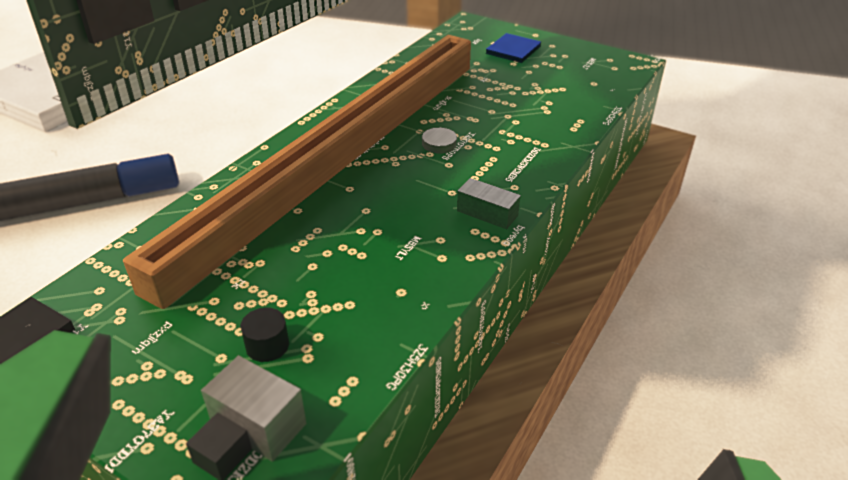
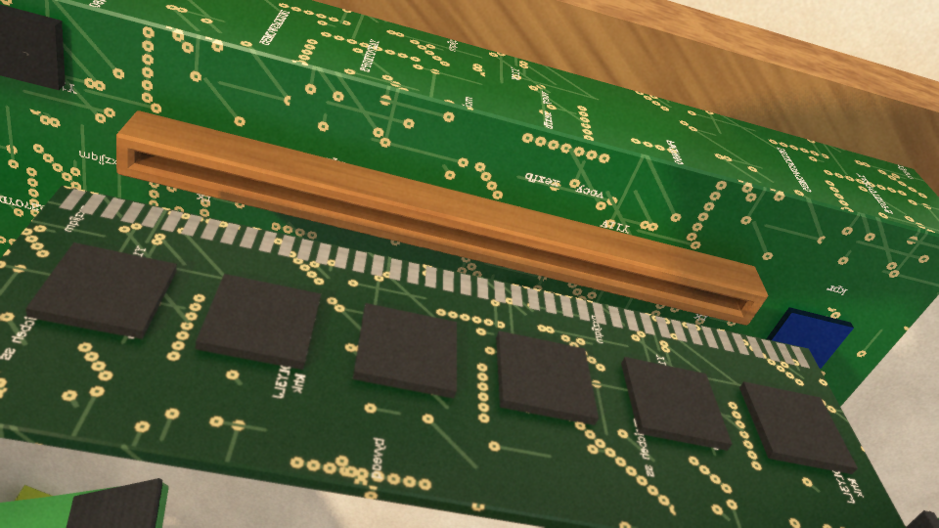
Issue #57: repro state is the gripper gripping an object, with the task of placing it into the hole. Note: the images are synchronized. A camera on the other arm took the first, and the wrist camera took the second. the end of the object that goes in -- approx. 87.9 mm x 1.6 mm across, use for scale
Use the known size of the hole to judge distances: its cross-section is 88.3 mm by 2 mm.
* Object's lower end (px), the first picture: x=294, y=24
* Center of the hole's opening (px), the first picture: x=336, y=124
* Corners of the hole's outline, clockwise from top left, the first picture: x=153, y=248, x=447, y=42, x=454, y=43, x=163, y=252
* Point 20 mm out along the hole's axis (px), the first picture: x=327, y=18
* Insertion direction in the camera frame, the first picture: [-0.01, 0.77, 0.64]
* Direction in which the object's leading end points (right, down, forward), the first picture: [-0.01, 0.79, 0.61]
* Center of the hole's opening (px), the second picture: x=456, y=238
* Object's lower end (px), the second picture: x=464, y=277
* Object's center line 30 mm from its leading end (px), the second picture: x=465, y=501
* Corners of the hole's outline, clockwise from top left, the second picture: x=146, y=156, x=737, y=301, x=730, y=310, x=146, y=168
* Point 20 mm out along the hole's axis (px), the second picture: x=449, y=336
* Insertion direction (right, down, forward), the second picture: [0.03, -0.60, 0.80]
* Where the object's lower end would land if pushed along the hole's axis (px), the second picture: x=468, y=196
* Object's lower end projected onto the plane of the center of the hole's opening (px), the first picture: x=305, y=114

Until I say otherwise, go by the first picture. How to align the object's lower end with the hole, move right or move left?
Right

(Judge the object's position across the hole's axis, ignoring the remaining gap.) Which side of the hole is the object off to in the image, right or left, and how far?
Left, 5.5 mm

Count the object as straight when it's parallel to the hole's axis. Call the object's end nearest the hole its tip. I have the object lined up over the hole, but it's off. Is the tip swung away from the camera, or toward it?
Toward the camera.

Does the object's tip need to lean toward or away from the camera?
It needs to lean away from the camera.

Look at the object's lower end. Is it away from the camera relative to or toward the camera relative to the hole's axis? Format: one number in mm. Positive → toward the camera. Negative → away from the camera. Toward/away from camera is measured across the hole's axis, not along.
-4.4

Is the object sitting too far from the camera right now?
Yes

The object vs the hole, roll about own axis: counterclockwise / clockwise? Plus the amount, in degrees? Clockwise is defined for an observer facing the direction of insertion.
0 degrees

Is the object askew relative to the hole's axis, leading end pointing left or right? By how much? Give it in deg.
0 degrees
